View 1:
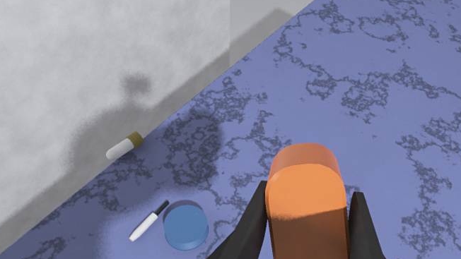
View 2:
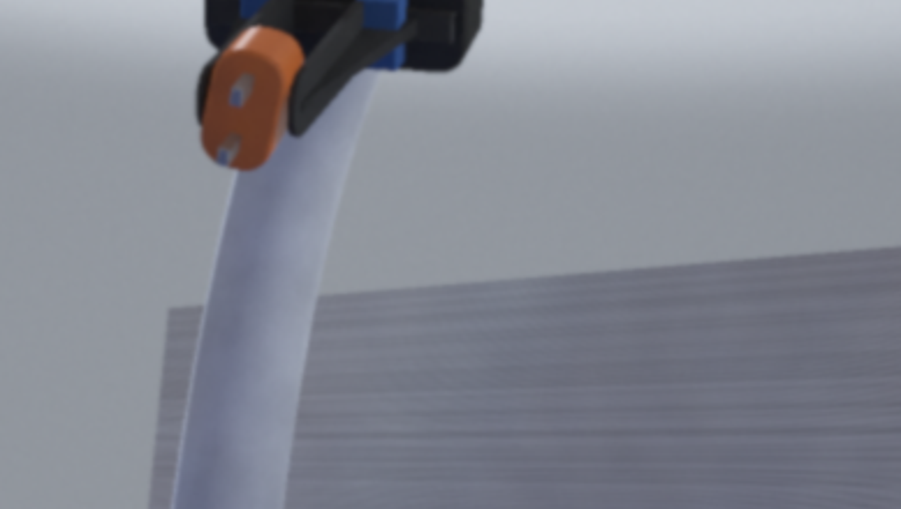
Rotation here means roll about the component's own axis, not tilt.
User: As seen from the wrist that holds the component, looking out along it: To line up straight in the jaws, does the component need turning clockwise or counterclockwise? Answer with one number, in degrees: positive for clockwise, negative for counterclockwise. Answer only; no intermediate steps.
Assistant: +12
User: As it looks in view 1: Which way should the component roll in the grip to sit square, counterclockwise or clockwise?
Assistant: clockwise
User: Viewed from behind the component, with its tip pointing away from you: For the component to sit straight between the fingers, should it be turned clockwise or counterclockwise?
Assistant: clockwise
